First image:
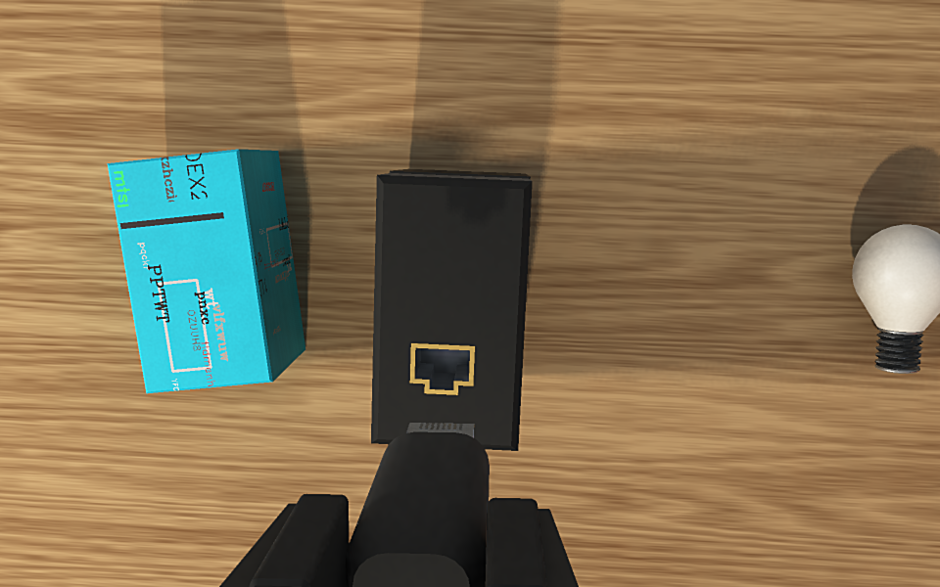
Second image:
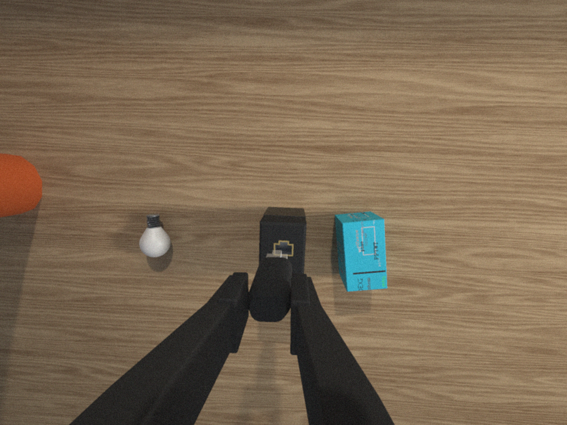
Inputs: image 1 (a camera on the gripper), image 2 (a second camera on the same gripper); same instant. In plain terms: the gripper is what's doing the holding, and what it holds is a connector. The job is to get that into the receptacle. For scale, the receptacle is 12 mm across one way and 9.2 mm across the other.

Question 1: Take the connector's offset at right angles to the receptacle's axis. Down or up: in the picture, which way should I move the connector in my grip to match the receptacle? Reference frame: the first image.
up
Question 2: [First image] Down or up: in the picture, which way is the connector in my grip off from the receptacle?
down
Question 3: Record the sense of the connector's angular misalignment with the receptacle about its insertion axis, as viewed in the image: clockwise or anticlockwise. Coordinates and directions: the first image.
anticlockwise
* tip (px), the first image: [441, 440]
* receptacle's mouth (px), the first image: [442, 364]
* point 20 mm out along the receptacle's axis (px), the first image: [435, 388]
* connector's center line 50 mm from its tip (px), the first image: [415, 573]
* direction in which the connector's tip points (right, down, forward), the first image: [0.04, -0.16, 0.99]
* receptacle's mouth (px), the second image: [283, 249]
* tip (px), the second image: [277, 259]
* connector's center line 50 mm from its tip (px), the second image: [269, 301]
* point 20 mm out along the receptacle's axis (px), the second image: [282, 259]
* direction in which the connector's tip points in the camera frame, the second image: [0.04, -0.16, 0.99]
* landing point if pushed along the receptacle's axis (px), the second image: [280, 242]
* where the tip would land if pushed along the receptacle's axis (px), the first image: [452, 388]
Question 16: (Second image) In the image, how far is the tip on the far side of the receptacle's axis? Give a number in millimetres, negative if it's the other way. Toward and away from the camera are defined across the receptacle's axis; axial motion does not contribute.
-5.0
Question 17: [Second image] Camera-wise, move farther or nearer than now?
Farther
